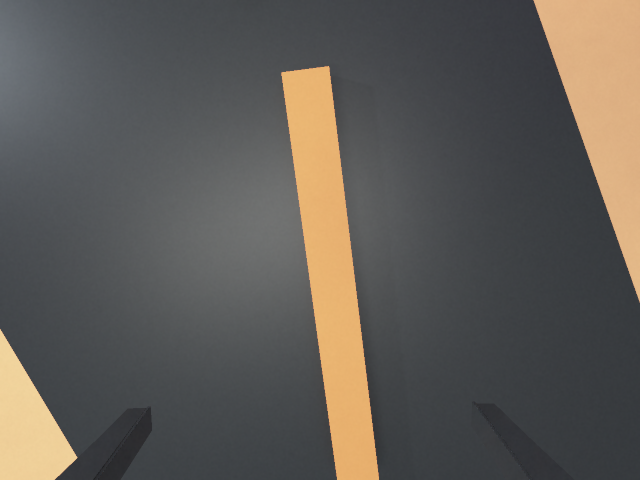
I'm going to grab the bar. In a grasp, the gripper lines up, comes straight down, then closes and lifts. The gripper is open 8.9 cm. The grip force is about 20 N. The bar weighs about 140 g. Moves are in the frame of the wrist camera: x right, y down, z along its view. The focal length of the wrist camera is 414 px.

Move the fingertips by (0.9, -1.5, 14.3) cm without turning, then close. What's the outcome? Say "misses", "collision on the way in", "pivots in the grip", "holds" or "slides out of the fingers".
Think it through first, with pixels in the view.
Open fingertips: (259, 294) and (402, 293)
Their height above the table: 2.9 cm
Way in: clear.
Between the pads: nothing. They close 1.0 cm short of it.
Answer: misses

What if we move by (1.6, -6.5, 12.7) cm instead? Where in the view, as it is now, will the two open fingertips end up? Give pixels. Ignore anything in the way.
(268, 213) and (419, 212)

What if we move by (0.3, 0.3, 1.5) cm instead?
(180, 407) and (463, 403)

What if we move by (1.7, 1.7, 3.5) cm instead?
(239, 422) and (483, 418)

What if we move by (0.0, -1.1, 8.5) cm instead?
(223, 318) and (407, 316)

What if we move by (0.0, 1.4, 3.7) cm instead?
(193, 412) and (434, 409)
